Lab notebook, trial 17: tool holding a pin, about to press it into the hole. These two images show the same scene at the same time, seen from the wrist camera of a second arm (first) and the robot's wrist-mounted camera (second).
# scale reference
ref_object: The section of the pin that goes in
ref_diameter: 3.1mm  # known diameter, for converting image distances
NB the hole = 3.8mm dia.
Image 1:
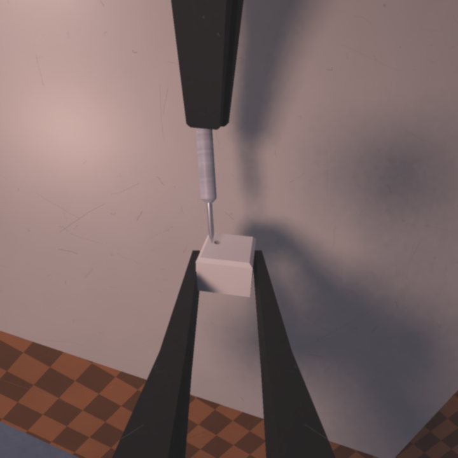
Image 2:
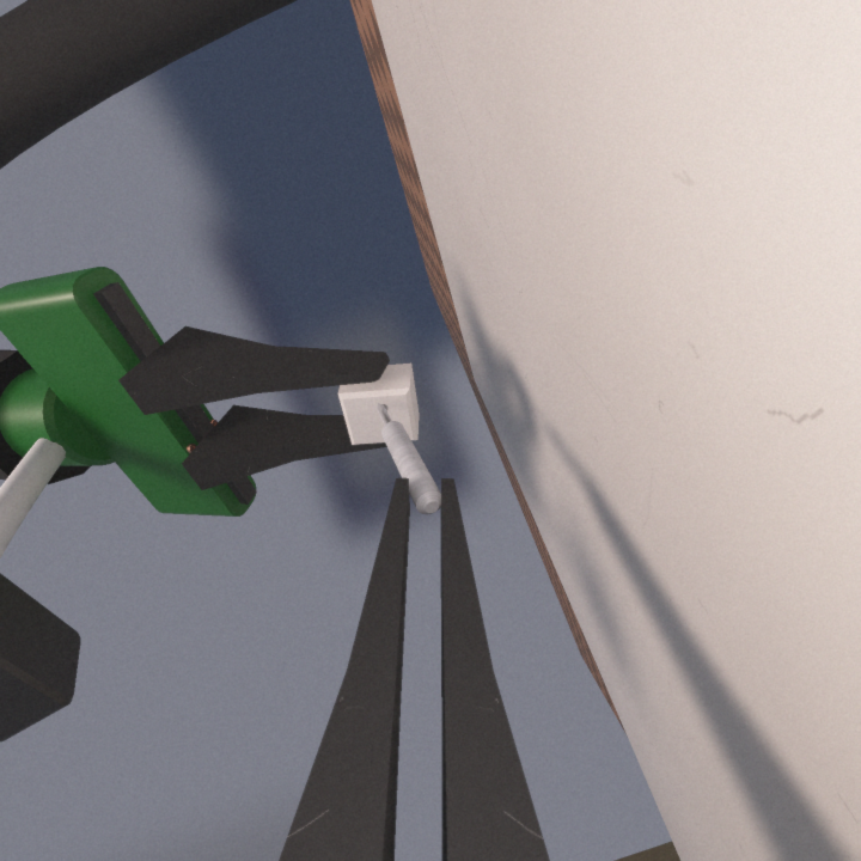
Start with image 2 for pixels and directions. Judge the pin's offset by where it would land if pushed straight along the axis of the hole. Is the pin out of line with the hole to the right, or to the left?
left
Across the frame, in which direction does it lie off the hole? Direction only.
left
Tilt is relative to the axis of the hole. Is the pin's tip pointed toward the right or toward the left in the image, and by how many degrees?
Toward the left, 16°
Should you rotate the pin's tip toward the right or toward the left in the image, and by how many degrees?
Toward the right, 16°
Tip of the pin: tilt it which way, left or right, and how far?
16° to the right
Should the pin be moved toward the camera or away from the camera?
away from the camera
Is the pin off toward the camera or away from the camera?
toward the camera
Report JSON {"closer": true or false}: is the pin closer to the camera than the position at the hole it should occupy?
{"closer": true}
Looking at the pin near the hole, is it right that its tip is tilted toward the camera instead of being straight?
No
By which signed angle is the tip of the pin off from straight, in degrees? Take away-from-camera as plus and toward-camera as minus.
+14°
